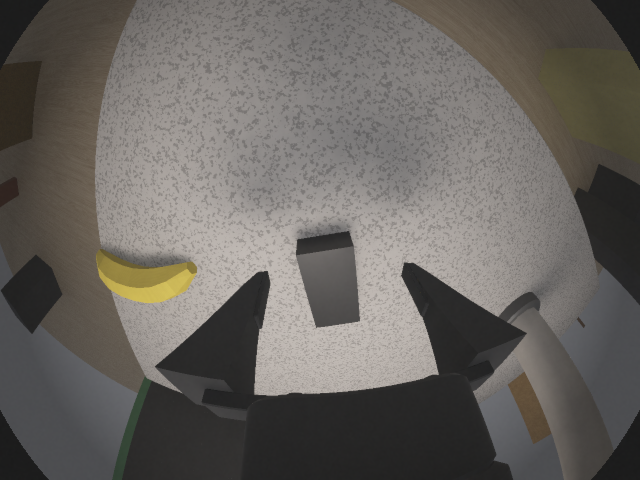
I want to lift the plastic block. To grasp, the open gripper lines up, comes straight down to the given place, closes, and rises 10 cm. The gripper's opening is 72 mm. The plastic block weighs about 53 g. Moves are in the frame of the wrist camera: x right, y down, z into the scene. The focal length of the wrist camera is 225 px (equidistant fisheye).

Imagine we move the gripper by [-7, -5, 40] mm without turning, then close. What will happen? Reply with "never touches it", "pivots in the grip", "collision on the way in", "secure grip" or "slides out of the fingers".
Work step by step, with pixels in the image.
Open fingertips: [271, 260] and [372, 255]
Their height above the table: 11 mm
Way in: clear.
The fingers overlap it by 10 mm from their tips.
Width at the pads: 38 mm
Once gripped, the pads press on it about 10° from head-on.
Weight: about 53 g
Center of mass: [331, 284], 25 mm horizontally from the middle of where it's gripped
The pads can hold that.
Answer: secure grip
